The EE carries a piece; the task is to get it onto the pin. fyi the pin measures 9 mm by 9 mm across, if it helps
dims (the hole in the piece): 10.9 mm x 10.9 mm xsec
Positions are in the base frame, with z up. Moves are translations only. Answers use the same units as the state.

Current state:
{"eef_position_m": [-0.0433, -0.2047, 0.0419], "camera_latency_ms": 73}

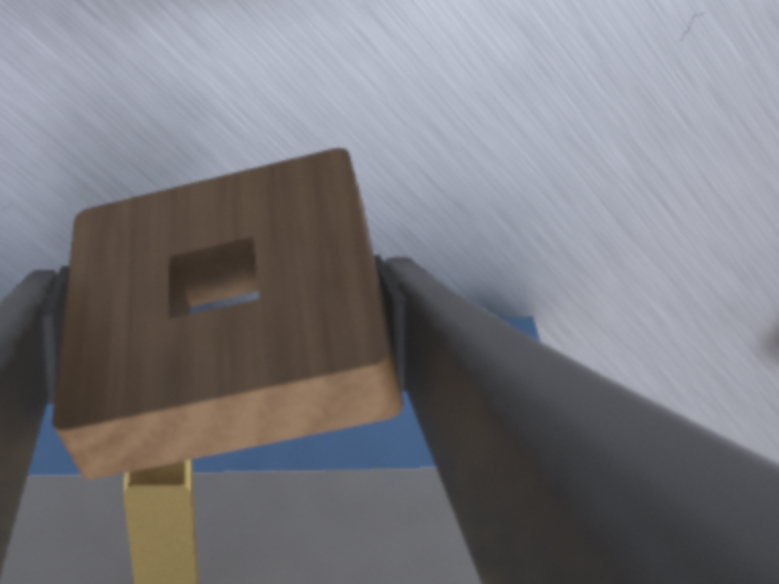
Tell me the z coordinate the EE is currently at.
0.0419
